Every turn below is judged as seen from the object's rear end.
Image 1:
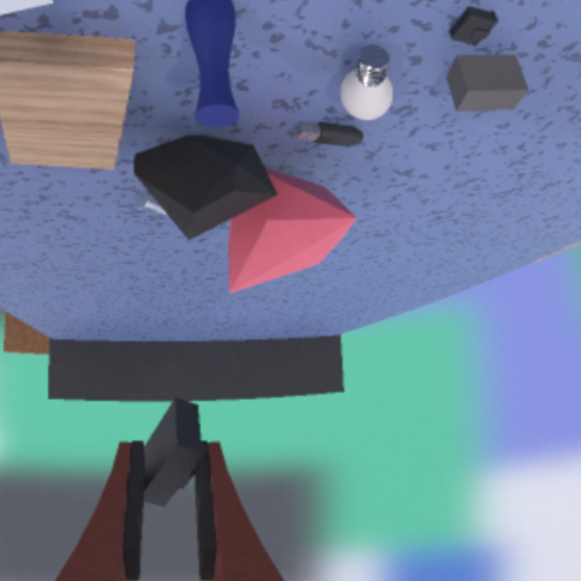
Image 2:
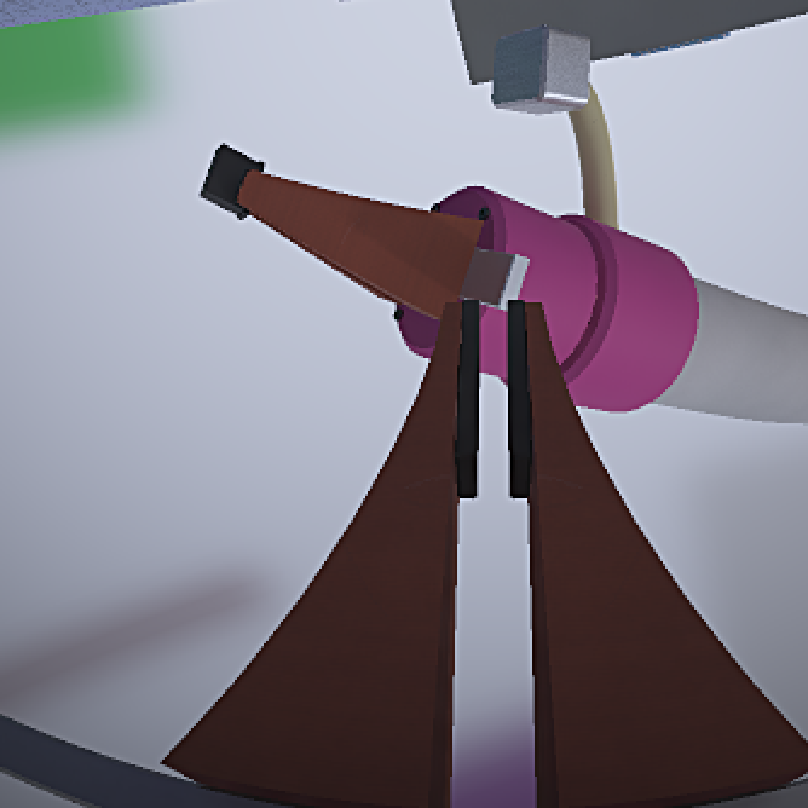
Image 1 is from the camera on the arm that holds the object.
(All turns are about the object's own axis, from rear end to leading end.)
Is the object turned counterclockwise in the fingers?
no

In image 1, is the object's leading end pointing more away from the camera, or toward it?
away
